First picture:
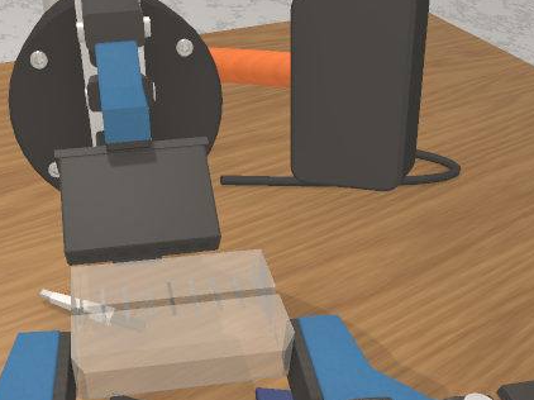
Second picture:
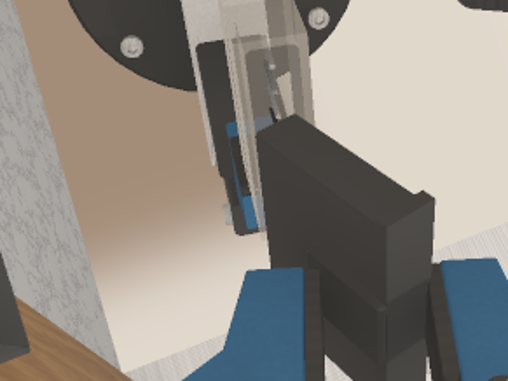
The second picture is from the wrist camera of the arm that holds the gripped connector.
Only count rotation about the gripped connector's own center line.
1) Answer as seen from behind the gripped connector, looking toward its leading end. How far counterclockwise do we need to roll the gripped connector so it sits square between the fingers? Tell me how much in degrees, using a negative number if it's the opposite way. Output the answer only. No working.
0
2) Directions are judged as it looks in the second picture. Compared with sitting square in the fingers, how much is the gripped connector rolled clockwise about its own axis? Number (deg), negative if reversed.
0
